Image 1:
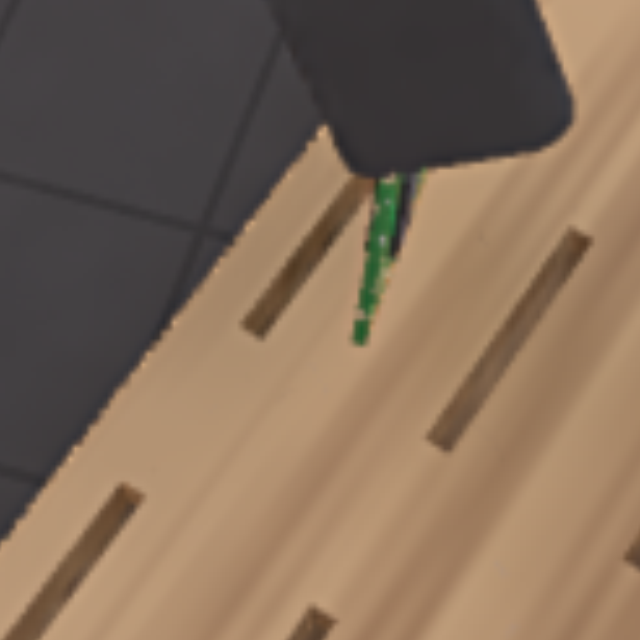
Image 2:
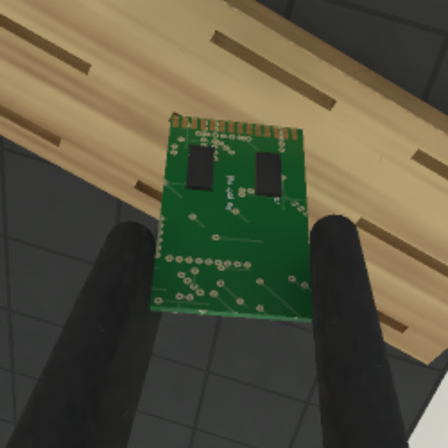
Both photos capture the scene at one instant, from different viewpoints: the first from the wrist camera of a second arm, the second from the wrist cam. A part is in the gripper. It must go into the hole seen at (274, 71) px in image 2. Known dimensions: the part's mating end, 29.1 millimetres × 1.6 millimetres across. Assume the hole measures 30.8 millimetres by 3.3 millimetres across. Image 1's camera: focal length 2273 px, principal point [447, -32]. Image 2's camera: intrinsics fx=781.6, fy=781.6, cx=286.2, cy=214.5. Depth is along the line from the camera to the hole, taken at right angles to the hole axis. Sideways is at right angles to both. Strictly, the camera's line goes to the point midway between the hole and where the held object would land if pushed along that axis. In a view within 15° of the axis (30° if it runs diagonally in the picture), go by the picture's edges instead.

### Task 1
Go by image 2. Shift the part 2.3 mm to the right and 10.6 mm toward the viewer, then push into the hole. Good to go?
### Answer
Not yet. Tilt the part's tail end 16° to the left and 2° toward the viewer, pivoting on its tip. Turn it 18° clockwise, as seen from its tail end. Then make that move, and guide it straight in.

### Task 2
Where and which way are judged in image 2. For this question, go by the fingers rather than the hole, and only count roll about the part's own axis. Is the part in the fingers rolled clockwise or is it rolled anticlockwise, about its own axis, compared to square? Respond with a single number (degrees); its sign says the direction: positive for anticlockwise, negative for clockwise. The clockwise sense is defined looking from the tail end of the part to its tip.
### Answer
-11
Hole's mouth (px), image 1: [327, 229]
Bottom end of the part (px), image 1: [394, 246]
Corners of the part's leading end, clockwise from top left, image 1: [421, 153], [434, 157], [365, 348], [350, 344]
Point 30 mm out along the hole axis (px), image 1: [307, 95]
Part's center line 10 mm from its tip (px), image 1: [405, 186]
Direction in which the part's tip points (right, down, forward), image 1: [-0.14, 0.73, 0.67]
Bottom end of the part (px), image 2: [237, 124]
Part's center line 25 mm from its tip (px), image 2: [235, 207]
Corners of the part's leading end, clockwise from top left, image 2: [171, 114], [302, 128], [301, 133], [170, 119]
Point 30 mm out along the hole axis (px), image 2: [239, 147]
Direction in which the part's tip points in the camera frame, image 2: [-0.02, -0.74, 0.67]
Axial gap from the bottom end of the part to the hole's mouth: 9.2 mm
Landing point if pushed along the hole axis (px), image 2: [247, 102]
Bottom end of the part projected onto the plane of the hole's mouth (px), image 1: [398, 284]

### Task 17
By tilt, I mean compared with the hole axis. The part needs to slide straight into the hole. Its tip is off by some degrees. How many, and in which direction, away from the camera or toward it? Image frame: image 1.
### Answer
12 degrees, toward the camera.

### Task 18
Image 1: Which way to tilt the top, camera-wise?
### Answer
Toward the camera.
